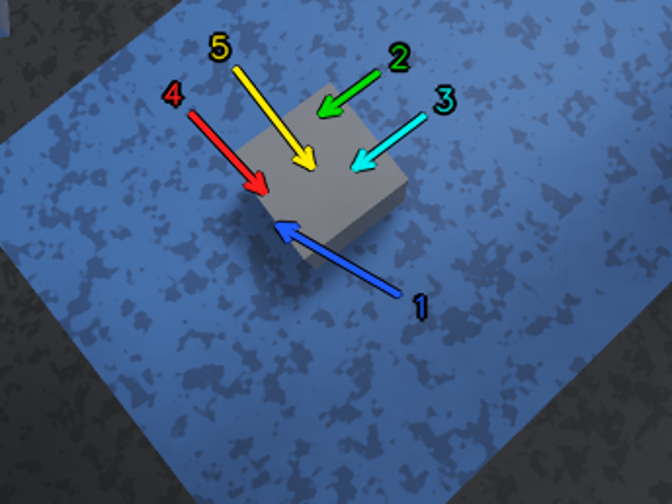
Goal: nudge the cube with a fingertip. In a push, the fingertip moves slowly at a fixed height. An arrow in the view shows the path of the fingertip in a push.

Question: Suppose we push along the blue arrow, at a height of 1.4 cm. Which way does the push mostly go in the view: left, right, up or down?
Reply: left

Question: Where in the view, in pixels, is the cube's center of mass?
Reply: (322, 181)

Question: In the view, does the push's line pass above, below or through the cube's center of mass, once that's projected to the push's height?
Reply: Below it

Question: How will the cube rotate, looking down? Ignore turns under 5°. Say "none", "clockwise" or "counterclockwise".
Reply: clockwise
